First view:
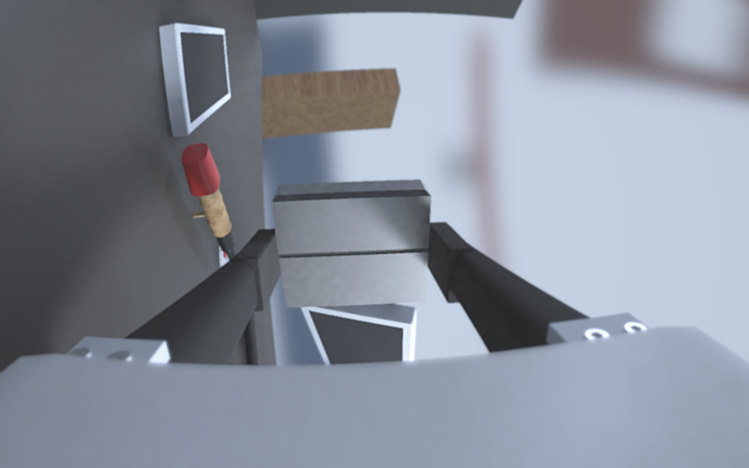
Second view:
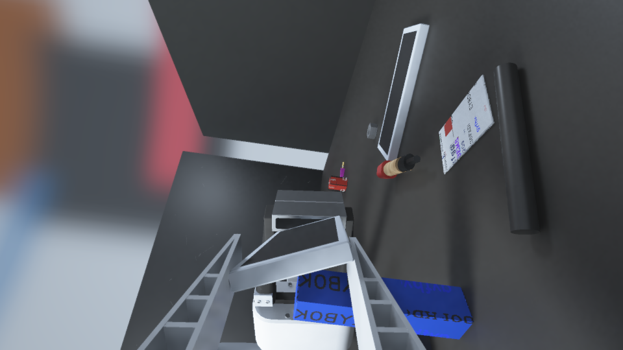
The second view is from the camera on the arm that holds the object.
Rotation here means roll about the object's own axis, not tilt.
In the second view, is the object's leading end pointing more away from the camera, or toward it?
away
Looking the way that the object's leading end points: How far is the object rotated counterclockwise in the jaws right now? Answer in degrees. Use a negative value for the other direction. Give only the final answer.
17
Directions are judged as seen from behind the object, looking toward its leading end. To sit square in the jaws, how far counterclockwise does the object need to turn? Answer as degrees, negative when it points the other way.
-17
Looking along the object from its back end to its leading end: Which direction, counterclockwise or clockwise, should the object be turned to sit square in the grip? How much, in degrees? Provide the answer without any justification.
17° clockwise
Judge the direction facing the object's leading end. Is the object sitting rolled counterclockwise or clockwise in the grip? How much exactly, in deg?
17° clockwise
